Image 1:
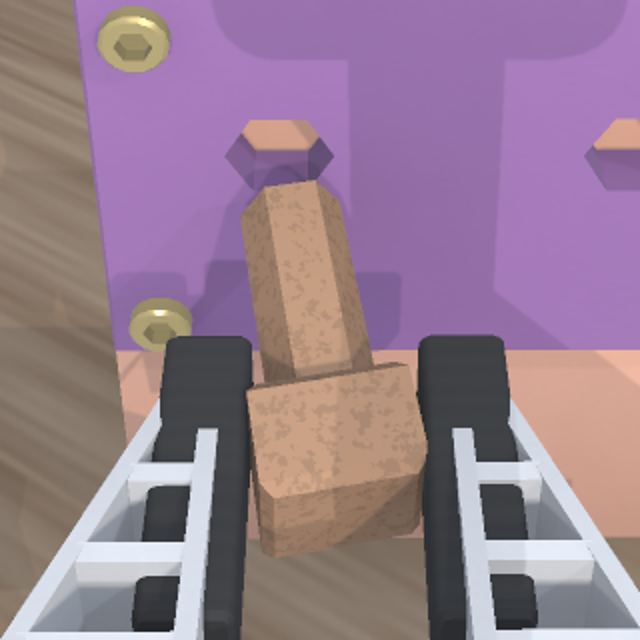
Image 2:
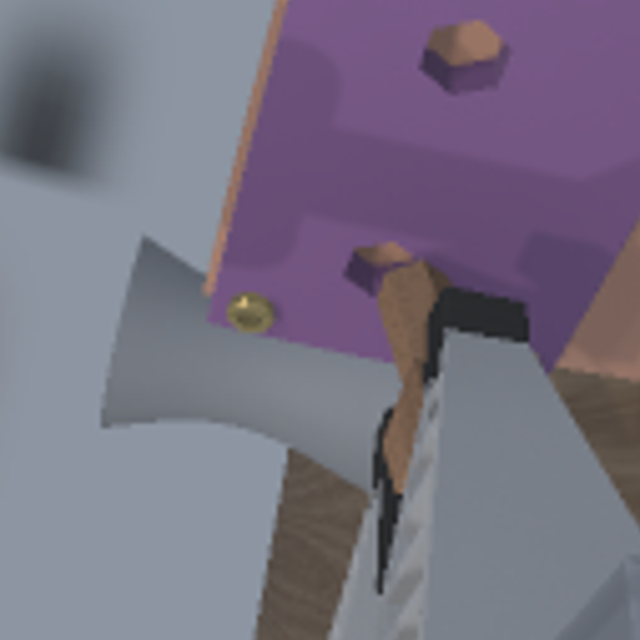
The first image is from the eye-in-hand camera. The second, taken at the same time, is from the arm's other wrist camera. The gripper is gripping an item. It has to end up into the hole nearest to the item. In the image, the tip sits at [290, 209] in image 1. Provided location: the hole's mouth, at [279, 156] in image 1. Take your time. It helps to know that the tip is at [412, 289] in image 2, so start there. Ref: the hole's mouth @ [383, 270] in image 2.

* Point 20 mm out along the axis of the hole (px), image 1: [271, 317]
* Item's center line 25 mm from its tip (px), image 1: [334, 458]
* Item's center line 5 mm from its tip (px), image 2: [421, 314]
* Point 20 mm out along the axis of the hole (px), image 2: [376, 390]
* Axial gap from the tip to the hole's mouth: 3.4 mm
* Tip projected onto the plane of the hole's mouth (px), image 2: [413, 270]
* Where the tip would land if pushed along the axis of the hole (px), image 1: [291, 184]
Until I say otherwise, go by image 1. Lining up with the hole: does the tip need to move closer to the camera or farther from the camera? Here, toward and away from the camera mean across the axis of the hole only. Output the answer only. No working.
Closer
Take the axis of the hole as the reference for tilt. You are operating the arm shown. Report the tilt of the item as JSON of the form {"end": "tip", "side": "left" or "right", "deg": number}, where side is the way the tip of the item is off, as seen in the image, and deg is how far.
{"end": "tip", "side": "left", "deg": 11}
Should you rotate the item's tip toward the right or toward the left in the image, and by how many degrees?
Toward the right, 11°
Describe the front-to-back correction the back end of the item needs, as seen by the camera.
Leaning toward the camera
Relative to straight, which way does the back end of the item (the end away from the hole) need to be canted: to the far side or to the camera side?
Camera side
